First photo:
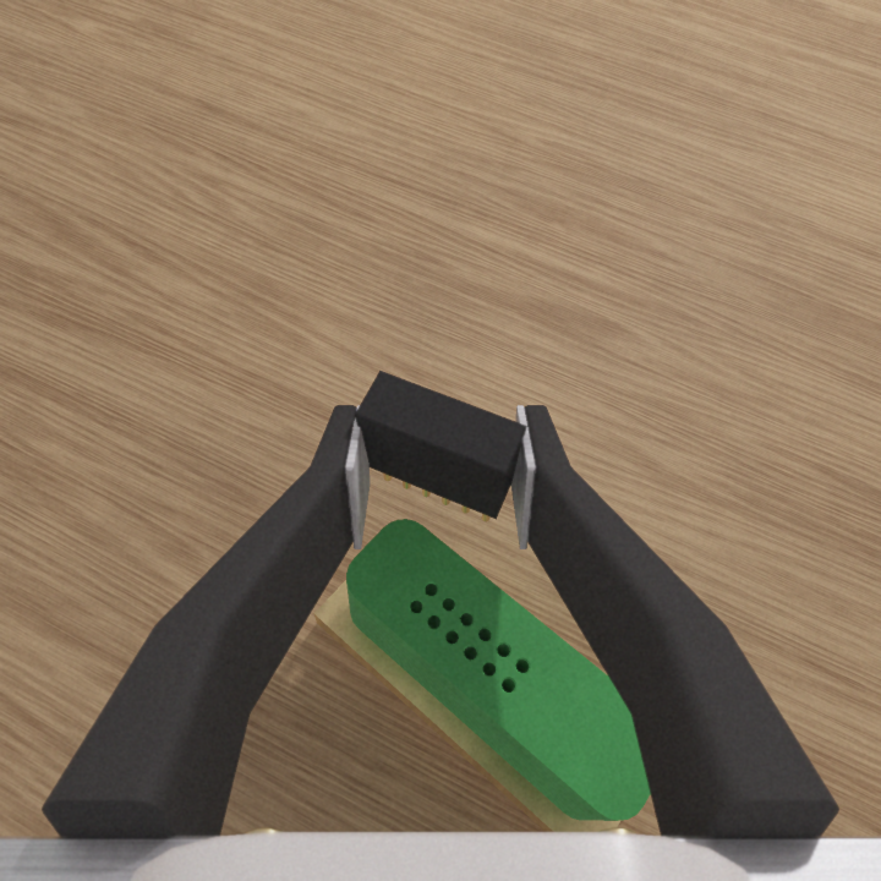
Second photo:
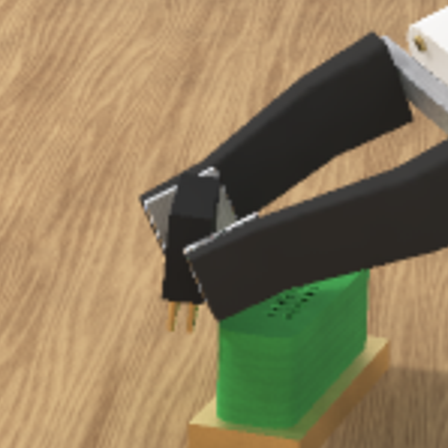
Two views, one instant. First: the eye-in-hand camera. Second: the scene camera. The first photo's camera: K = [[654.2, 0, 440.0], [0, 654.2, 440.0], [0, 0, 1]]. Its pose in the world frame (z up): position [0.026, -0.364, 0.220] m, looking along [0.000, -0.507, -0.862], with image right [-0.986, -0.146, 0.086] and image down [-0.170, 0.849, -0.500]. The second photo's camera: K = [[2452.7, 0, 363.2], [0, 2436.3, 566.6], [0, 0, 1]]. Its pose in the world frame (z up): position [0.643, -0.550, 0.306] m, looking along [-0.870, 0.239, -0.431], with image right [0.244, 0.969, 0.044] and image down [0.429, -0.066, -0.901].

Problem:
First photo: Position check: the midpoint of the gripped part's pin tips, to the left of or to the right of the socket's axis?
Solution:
left
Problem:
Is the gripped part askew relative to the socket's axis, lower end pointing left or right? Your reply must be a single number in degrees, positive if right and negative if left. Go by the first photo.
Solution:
+4
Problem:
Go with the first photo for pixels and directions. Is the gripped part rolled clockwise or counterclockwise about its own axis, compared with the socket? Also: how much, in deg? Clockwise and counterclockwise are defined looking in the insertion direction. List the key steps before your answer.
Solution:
Across its lower end, its midline runs from (392, 468) to (489, 508)
Matched to the socket, that would run from (400, 457) to (482, 520)
So it's rolled about 16° counterclockwise
Final answer: counterclockwise, 16°
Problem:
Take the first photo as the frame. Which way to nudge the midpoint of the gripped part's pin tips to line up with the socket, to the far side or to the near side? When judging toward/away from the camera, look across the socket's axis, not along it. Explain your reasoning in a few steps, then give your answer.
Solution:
The first photo: lower end at (440, 488), socket at (468, 635)
The second photo: lower end at (184, 312), socket at (293, 300)
Let g be the gap along the axis, d the offset away from the first photo's camera, and s the offset to the right in the first photo
s ≈ -15.7 mm
In the first photo it looks 26.7 mm out along the axis: 0.26 g + 0.94 d + 0.19 s = 26.7
In the second photo it looks -4.3 mm out along the axis: 0.94 g - 0.03 d + 0.33 s = -4.3
Solving: g = 1.9 mm, d = 31.0 mm
Final answer: near side
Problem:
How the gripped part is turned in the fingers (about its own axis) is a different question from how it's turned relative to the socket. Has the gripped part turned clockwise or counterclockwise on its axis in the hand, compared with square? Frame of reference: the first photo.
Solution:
clockwise
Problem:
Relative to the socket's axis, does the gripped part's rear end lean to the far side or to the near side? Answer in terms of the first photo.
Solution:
near side
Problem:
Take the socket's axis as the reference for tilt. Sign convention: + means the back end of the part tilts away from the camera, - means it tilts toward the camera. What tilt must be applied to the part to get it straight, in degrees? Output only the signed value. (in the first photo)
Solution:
+4
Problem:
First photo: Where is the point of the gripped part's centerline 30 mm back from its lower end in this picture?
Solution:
(440, 429)
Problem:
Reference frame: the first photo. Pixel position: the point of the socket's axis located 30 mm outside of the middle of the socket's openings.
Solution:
(489, 594)
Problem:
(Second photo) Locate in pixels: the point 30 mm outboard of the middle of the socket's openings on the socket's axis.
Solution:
(296, 197)
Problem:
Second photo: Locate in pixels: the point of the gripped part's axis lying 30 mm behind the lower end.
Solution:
(194, 209)
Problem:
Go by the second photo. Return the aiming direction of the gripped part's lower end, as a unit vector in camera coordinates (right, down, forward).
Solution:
[-0.13, 0.87, 0.48]
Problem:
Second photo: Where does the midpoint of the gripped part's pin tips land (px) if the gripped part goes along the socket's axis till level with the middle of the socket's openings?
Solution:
(184, 319)
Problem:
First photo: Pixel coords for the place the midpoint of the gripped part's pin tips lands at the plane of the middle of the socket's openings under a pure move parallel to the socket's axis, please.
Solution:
(439, 491)
